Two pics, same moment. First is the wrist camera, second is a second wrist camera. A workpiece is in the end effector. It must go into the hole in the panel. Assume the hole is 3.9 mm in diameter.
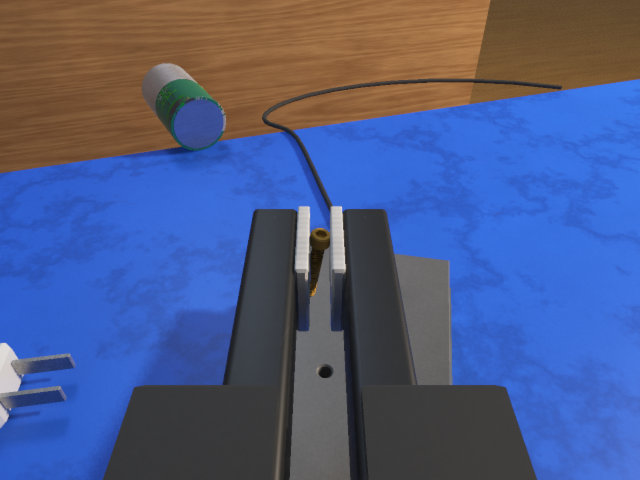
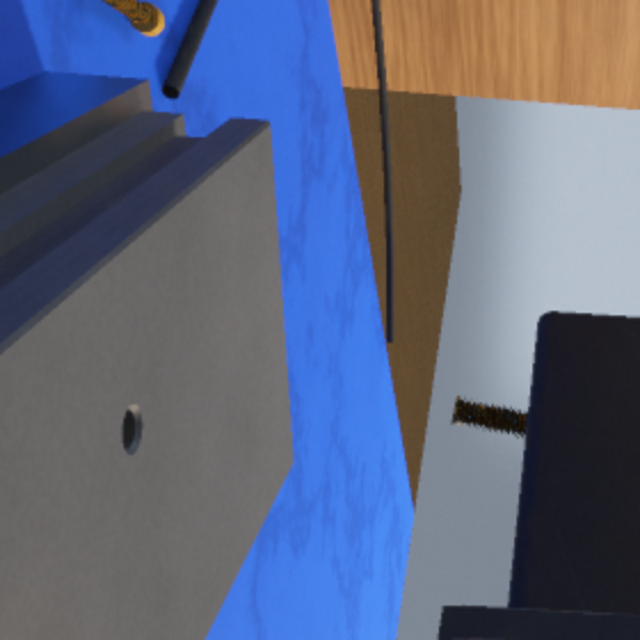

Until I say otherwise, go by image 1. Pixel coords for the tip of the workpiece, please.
[309, 292]
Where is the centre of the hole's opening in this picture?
[324, 371]
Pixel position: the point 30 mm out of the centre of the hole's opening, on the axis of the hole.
[325, 296]
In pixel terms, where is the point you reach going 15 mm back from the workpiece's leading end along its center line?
[318, 246]
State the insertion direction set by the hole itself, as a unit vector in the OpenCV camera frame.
[0.00, 0.77, 0.64]
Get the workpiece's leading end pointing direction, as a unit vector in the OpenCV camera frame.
[-0.16, 0.75, 0.64]
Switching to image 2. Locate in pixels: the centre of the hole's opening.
[132, 429]
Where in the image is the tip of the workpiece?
[454, 410]
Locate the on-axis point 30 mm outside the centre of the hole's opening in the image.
[451, 449]
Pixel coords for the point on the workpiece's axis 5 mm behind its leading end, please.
[506, 420]
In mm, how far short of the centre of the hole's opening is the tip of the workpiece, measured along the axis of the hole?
30 mm
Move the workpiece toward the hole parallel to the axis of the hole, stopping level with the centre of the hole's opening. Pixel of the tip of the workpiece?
[127, 388]
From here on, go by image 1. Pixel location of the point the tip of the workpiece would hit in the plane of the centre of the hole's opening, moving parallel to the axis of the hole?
[310, 367]
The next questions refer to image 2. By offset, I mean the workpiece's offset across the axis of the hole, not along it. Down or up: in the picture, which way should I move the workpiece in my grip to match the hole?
down
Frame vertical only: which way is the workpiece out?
Toward the top
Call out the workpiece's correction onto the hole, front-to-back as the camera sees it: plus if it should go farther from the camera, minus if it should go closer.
+2 mm
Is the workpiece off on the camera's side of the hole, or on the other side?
the camera's side
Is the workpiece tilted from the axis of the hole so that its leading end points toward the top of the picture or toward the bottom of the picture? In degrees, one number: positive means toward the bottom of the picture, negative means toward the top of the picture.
-7.6
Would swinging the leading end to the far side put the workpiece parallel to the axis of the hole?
yes
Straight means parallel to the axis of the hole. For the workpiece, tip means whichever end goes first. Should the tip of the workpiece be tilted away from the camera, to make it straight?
Yes
